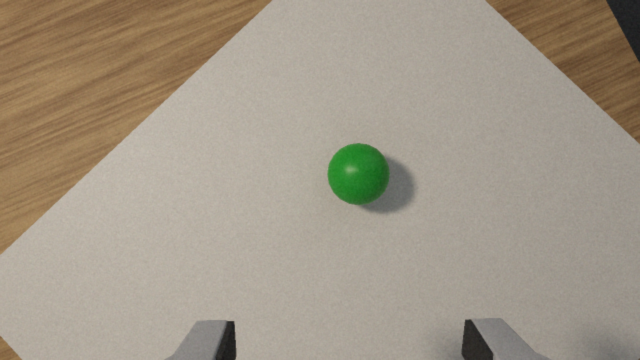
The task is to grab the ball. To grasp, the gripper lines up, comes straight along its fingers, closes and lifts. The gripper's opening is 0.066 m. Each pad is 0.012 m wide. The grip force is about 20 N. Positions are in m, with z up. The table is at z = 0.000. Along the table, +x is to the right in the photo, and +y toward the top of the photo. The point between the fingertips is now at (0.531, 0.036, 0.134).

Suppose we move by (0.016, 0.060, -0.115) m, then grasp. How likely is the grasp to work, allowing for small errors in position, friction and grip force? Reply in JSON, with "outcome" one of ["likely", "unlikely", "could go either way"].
{"outcome": "likely"}

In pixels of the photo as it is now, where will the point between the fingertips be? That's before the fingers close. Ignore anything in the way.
(357, 173)

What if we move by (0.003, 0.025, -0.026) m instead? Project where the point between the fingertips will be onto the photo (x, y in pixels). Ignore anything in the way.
(350, 244)

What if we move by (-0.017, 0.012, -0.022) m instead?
(296, 280)
